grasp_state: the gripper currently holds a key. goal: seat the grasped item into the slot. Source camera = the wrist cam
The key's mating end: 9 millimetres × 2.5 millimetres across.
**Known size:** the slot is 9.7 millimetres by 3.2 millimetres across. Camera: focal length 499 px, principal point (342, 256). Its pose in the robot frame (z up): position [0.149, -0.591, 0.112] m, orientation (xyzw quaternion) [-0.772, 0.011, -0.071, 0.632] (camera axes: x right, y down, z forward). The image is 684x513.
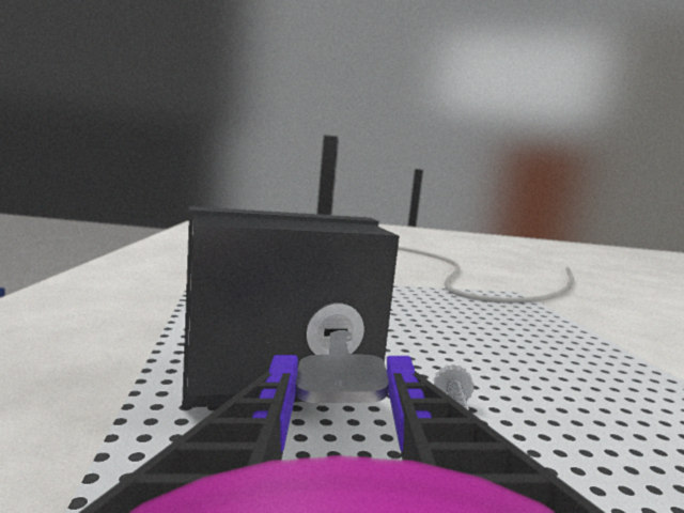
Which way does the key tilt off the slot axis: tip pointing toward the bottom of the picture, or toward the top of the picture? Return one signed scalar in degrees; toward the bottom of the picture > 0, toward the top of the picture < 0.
1.9
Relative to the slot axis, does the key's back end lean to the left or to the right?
Left
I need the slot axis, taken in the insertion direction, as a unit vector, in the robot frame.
[-0.18, 0.98, 0.00]
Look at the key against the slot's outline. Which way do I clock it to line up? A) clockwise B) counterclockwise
A
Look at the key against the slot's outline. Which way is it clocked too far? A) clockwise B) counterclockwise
B
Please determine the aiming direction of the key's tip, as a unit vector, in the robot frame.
[0.11, 0.99, -0.01]
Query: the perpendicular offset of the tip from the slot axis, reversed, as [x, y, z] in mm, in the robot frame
[-2.0, -0.4, -0.2]
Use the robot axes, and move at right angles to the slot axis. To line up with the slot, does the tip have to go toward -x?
Yes
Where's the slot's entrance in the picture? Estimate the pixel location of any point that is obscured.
(335, 332)
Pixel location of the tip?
(341, 333)
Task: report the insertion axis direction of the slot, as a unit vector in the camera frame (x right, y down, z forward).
[-0.28, -0.21, 0.94]
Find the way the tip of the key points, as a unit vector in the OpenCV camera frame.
[0.00, -0.19, 0.98]
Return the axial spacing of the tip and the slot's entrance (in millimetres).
2
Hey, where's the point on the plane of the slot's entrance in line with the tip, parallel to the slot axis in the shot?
(340, 331)
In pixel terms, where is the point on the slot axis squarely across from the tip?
(336, 333)
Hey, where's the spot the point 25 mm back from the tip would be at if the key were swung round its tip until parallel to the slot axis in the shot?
(362, 359)
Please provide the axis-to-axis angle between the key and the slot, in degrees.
16.5
